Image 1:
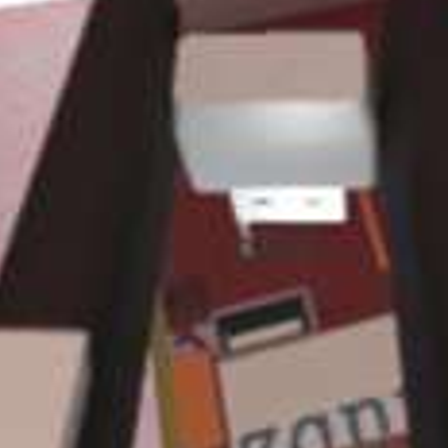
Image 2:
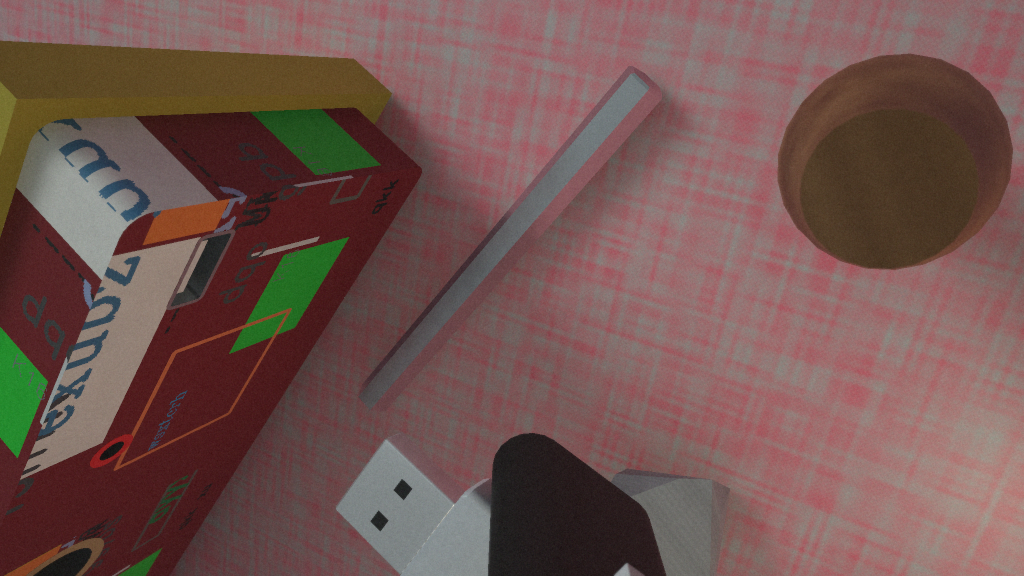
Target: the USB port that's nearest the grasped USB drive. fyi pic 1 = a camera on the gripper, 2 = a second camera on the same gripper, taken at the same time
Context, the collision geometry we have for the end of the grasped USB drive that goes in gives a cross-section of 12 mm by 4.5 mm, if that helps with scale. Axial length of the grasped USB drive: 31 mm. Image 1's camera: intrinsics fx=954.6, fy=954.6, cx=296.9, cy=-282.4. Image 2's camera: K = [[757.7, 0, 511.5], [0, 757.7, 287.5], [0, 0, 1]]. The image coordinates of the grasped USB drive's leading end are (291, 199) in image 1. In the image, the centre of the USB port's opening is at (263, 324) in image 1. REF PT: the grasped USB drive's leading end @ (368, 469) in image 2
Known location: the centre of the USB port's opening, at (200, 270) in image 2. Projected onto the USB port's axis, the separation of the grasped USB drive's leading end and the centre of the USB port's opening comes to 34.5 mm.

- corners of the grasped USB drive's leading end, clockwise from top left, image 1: (238, 179), (345, 177), (346, 220), (236, 222)
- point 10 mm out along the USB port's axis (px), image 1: (263, 296)
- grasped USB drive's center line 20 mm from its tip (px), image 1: (278, 121)
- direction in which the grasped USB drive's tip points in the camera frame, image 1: [0.06, 0.72, 0.69]
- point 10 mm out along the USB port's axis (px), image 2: (249, 321)
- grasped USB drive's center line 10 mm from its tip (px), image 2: (424, 524)
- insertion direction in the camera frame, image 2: [-0.72, -0.67, 0.18]
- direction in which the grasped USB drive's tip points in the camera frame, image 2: [-0.74, -0.61, 0.26]
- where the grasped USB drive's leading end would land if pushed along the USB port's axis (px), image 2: (194, 286)
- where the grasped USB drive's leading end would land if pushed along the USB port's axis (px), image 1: (287, 314)
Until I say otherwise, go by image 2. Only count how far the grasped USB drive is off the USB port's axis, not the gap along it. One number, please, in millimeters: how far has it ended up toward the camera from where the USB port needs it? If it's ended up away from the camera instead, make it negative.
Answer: -2.6 mm
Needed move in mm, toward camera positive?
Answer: 2.6 mm
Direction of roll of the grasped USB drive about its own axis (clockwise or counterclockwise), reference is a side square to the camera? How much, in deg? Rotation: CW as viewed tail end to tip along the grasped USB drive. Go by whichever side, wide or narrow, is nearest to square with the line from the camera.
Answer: 30 degrees counterclockwise
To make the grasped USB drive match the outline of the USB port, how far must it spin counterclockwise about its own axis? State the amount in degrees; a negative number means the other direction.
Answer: +14
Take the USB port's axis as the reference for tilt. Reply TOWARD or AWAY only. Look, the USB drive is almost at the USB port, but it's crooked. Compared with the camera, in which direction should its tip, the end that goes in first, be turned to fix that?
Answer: TOWARD
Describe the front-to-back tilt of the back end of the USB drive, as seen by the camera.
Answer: Leaning toward the camera
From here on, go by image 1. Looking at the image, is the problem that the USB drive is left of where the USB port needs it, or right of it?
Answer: It's right of it.
